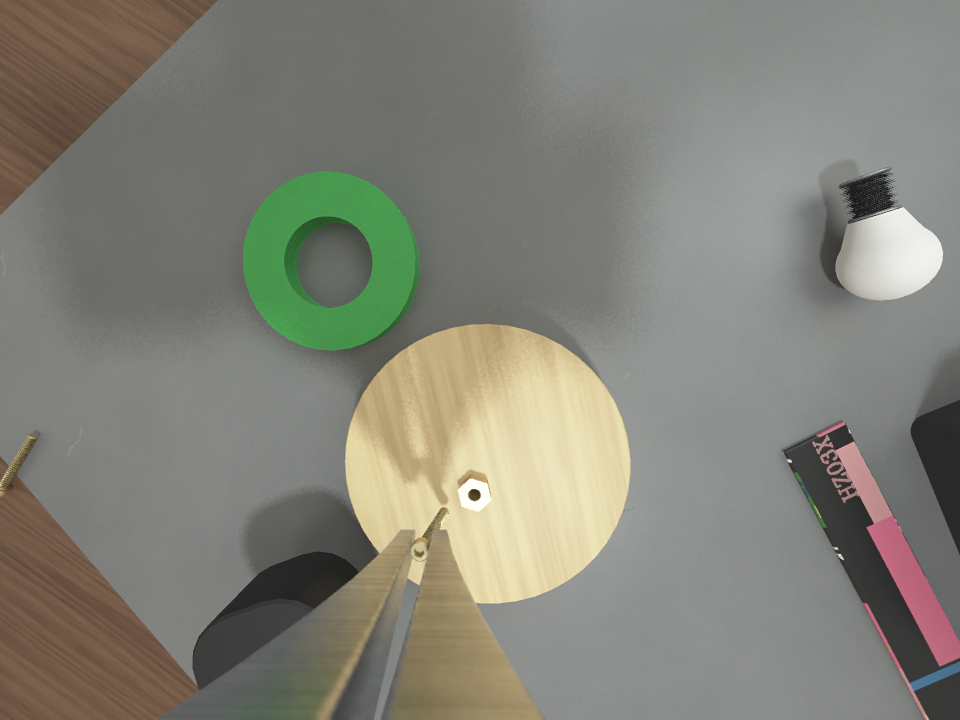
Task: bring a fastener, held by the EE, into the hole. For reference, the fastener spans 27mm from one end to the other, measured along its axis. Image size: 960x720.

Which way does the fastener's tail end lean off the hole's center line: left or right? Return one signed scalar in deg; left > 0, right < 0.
6.3
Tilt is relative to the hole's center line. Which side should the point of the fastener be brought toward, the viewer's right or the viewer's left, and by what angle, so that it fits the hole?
The viewer's left, 6.3°
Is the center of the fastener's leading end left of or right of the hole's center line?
Left
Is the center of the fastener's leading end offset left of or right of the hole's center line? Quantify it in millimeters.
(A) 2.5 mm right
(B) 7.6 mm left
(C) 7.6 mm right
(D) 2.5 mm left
B
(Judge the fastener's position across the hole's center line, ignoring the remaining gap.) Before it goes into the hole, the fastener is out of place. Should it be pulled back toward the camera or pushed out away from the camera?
Pulled back
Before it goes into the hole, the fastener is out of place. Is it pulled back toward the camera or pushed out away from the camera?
Pushed out
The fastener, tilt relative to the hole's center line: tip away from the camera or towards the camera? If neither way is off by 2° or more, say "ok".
Away
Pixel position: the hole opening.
(474, 495)
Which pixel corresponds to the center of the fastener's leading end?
(444, 511)
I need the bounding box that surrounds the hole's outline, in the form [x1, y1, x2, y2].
[468, 489, 480, 501]
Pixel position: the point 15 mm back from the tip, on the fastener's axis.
(431, 532)
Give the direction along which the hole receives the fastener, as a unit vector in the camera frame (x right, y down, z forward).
[0.06, -0.08, 1.00]
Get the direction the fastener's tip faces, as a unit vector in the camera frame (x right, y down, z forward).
[0.15, 0.00, 0.99]
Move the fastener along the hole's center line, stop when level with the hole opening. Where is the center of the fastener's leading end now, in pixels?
(444, 511)
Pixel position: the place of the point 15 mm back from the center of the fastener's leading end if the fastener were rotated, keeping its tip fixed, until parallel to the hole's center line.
(437, 536)
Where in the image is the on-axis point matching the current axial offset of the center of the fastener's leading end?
(474, 495)
